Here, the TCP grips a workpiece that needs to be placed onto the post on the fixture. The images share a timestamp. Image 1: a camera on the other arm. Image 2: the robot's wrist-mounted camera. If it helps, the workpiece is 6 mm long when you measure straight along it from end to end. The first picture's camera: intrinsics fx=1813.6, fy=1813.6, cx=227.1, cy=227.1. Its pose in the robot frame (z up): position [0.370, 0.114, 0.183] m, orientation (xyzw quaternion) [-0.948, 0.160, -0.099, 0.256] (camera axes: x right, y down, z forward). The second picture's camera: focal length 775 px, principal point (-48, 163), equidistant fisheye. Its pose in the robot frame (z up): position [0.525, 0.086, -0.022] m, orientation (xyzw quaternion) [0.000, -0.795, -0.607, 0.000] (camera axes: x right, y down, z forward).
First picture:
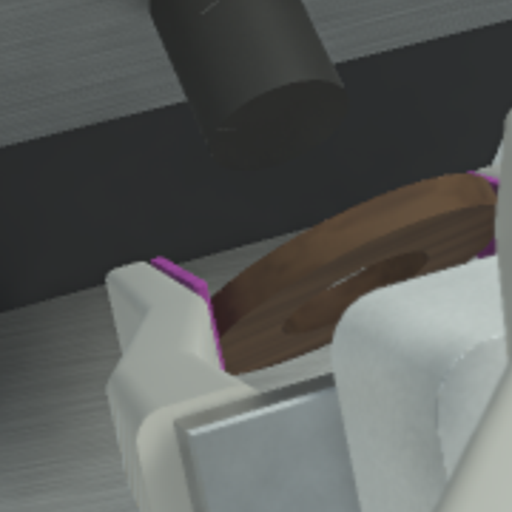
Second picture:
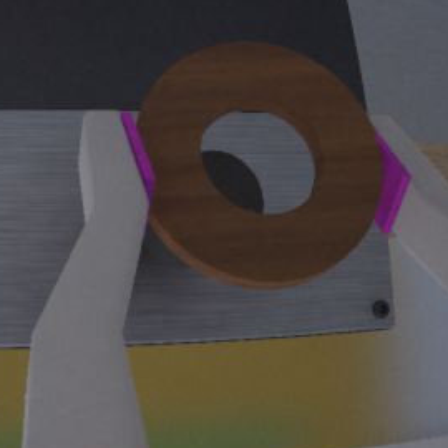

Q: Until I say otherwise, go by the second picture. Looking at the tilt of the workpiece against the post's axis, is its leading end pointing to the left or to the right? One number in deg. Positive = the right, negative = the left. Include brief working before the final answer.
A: Leading end at (256, 165)
10 mm back along its center line: (268, 144)
If it were straight, that would be at (274, 151)
The difference has a component of 5.2 px to the left
At about 4.57 px/mm, that's 5.2 / 4.57 = 1.1 mm
Its back end leans asin(1.1 / 10) = 6° that way, so its leading end points to the right
Answer: 6

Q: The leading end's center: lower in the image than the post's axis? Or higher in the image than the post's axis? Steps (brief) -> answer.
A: Leading end at (256, 165), post at (216, 199)
Gap along the axis ≈ 25.9 mm
Pushed straight on, it lands at (216, 193)
Its miss has a component of 6.0 px toward the top of the picture
Scale that way ≈ 4.12 px/mm
Offset = 6.0 / 4.12 = 1.5 mm
Answer: higher

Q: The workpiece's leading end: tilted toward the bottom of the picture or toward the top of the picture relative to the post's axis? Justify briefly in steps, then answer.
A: Leading end at (256, 165)
10 mm back along its center line: (268, 144)
If it were straight, that would be at (274, 151)
The difference has a component of 7.8 px toward the top of the picture
At about 4.96 px/mm, that's 7.8 / 4.96 = 1.6 mm
Its back end leans asin(1.6 / 10) = 9° that way, so its leading end points toward the bottom of the picture
Answer: down
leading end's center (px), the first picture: (339, 262)
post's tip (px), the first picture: (280, 126)
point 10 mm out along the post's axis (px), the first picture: (303, 176)
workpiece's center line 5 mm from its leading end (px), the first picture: (353, 289)
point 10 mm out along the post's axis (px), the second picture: (231, 190)
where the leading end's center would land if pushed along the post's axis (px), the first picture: (278, 131)
